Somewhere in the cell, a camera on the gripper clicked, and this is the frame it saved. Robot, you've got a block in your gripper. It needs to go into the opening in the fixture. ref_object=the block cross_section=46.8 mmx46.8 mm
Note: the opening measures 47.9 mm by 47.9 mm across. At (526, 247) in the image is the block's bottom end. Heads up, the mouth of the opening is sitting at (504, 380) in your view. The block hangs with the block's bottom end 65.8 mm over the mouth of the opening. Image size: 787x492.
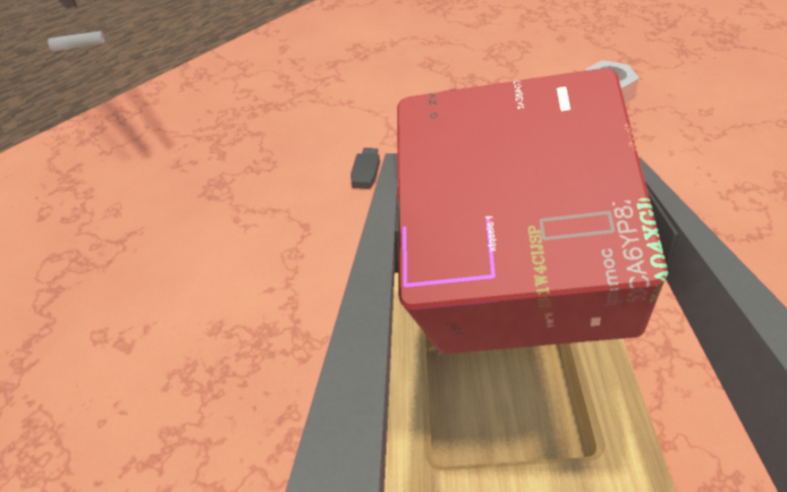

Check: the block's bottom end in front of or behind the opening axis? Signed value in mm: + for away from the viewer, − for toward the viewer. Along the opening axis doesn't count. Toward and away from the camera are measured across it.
-4.0
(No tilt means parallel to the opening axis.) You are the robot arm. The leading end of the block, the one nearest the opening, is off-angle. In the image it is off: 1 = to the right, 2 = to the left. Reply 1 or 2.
1
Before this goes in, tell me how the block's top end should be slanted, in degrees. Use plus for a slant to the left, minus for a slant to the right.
-6°
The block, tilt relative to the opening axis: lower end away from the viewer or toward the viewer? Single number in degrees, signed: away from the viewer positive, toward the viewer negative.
22
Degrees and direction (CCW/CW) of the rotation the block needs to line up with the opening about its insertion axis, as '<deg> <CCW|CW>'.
3 CCW
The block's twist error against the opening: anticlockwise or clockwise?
The twist error is clockwise.
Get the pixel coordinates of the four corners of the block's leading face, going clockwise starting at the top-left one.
(431, 177), (605, 155), (644, 334), (438, 352)
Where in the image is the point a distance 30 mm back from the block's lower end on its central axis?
(517, 192)
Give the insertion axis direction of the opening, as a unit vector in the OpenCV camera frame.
[0.02, 0.79, 0.61]
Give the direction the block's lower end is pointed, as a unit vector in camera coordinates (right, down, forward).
[0.19, 0.52, 0.84]
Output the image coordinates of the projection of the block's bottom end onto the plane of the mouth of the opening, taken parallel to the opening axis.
(511, 393)
